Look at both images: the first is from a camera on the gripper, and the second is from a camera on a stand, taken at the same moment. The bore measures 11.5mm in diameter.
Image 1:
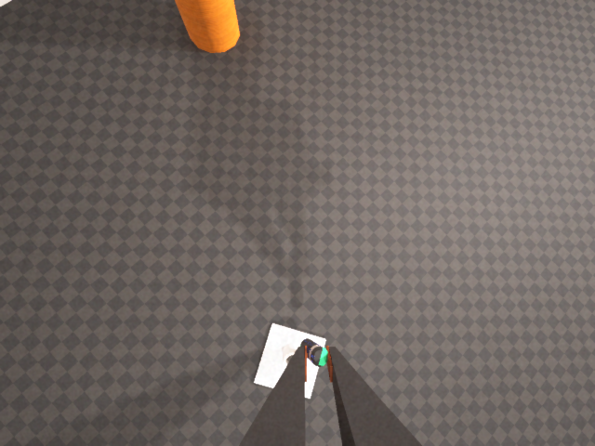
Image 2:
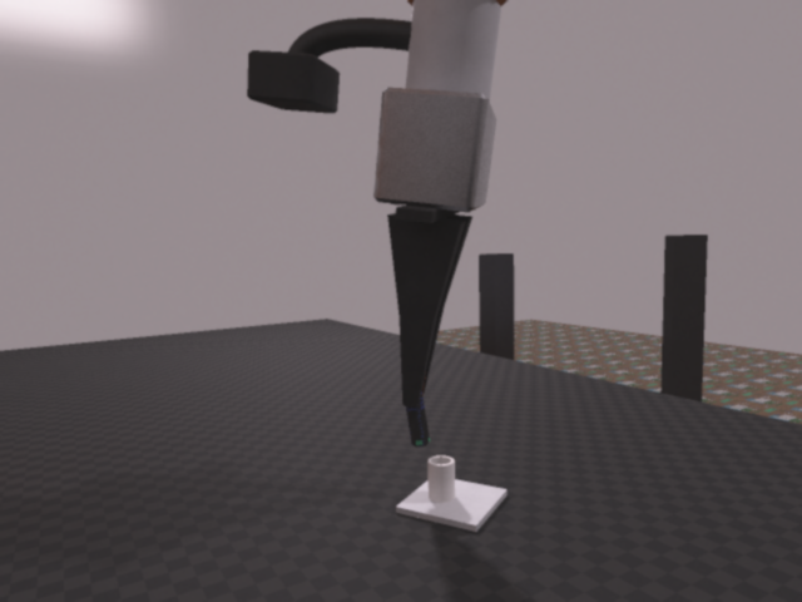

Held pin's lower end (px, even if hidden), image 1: (306, 346)
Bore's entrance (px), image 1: (292, 362)
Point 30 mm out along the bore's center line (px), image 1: (295, 382)
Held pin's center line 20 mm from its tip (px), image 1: (312, 351)
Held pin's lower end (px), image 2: (421, 445)
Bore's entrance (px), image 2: (441, 460)
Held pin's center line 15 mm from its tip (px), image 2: (417, 420)
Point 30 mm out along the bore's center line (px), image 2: (440, 409)
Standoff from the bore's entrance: 4.5 mm
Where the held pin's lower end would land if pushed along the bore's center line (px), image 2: (421, 452)
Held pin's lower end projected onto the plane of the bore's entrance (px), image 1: (306, 344)
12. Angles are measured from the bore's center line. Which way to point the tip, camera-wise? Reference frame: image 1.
Toward the camera.
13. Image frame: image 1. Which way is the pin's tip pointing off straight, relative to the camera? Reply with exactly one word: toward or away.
away
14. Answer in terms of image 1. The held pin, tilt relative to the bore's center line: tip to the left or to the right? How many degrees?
8° left
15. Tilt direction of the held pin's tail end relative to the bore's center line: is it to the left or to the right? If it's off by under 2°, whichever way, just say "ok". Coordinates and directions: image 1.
Right
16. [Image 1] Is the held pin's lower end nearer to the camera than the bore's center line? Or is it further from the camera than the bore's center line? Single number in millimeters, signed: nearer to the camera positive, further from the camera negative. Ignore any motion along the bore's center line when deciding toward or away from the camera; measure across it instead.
10.6
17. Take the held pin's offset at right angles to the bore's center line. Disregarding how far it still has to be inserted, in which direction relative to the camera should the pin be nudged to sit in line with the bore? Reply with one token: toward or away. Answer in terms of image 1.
away
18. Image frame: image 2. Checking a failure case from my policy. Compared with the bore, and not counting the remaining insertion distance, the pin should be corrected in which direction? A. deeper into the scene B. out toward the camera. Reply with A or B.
B
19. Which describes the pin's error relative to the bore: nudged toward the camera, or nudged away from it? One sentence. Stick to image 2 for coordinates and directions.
It's nudged away from the camera.
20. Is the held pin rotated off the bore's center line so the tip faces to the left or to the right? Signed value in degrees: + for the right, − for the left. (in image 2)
8
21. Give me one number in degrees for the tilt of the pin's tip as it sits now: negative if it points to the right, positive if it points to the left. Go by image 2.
-8°
